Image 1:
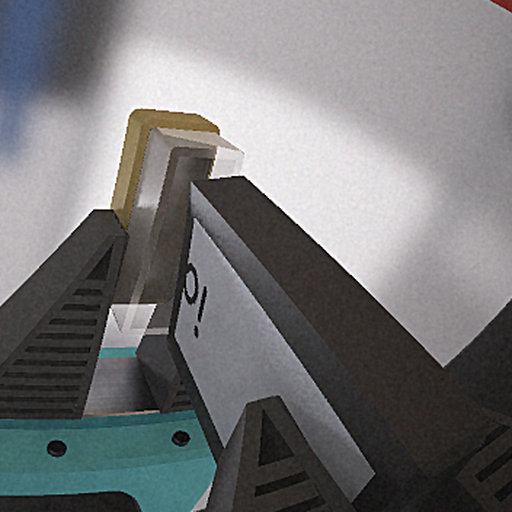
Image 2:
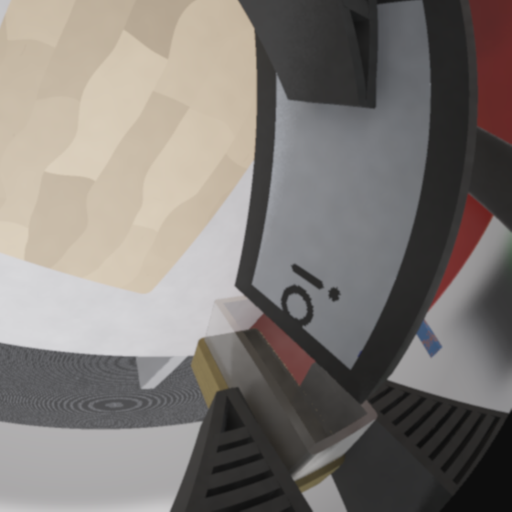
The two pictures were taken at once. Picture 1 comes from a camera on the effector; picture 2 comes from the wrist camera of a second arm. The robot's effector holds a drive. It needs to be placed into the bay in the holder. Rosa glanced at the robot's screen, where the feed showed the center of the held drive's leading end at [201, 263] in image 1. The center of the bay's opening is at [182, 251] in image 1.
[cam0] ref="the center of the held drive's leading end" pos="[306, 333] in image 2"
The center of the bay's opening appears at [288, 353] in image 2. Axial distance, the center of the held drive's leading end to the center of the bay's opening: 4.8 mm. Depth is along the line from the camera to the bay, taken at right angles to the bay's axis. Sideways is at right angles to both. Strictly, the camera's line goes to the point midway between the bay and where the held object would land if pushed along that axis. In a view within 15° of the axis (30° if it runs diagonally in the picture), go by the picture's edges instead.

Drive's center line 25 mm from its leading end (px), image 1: [253, 344]
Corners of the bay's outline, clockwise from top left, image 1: [178, 156], [236, 159], [182, 326], [129, 329]
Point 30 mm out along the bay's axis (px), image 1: [247, 342]
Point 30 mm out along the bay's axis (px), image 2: [337, 210]
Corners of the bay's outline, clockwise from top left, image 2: [222, 303], [266, 296], [367, 413], [315, 443]
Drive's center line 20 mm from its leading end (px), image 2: [339, 240]
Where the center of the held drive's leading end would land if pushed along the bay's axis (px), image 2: [298, 351]
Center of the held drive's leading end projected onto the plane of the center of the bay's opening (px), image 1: [192, 251]
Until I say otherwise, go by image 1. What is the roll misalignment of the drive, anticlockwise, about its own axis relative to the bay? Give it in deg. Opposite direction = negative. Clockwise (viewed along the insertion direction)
+9
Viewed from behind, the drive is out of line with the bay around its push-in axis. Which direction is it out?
Counterclockwise
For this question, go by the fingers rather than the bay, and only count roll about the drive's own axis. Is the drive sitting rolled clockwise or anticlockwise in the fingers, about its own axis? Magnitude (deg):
3° anticlockwise
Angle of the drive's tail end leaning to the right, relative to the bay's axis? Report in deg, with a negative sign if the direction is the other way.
-2
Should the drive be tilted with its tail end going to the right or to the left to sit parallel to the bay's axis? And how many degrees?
2° right
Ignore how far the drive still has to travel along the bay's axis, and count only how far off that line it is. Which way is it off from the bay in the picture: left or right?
Right
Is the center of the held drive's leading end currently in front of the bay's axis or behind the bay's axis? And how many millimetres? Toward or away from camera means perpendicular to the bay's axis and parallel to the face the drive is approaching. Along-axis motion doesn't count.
1.9 mm behind
